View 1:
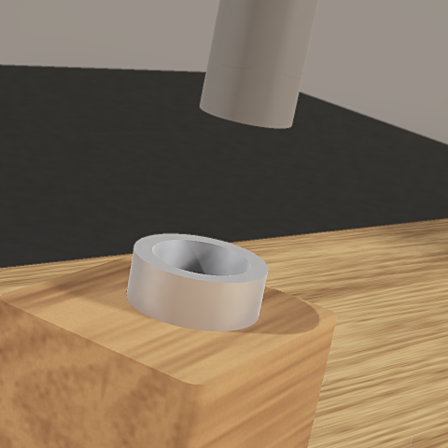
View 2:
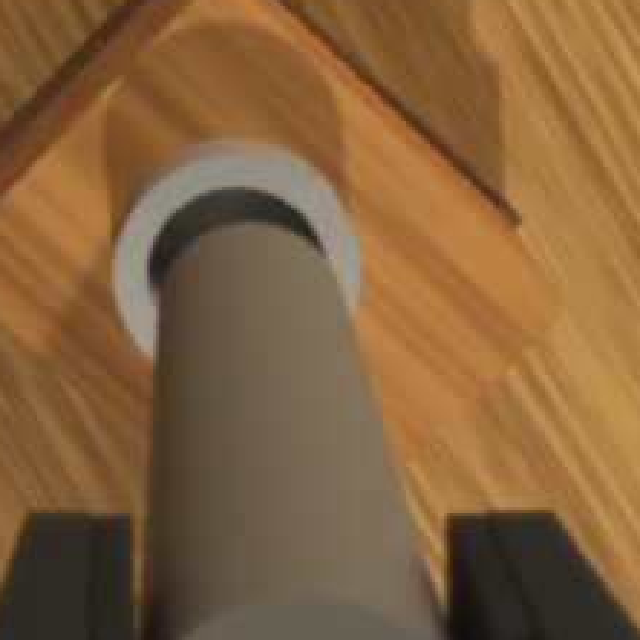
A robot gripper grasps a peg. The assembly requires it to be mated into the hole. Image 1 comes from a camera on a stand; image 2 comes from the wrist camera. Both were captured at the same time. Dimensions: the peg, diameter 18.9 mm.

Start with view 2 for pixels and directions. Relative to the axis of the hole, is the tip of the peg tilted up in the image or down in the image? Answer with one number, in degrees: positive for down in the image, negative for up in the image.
1.3

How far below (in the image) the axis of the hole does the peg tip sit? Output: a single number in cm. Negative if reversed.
-0.38

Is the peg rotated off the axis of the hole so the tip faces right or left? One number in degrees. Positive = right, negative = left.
1.2

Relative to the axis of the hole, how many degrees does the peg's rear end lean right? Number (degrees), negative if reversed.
-1.2
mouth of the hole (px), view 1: [201, 257]
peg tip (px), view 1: [245, 115]
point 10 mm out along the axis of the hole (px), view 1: [209, 211]
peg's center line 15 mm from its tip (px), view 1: [261, 41]
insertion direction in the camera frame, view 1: [-0.18, 0.93, 0.32]
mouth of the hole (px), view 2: [236, 275]
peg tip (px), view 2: [250, 314]
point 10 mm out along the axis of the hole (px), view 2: [240, 297]
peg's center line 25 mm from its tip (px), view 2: [258, 381]
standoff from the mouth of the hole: 3.07 cm
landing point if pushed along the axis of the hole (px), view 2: [237, 244]
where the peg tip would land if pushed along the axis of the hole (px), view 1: [218, 258]
